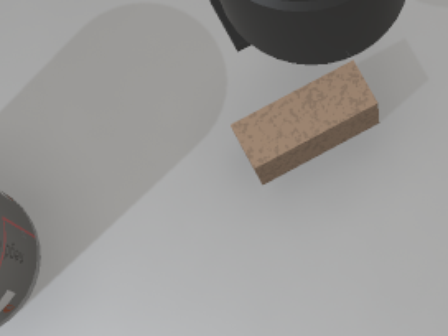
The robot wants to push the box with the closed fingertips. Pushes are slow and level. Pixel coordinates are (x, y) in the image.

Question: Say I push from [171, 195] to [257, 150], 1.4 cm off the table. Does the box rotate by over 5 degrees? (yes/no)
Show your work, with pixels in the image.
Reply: In the image, it goes mostly right.
The center of mass is at [307, 124].
The push's line passes through the center of mass.
Pushing right, through the center of mass, slides it with almost no turn.
Answer: no
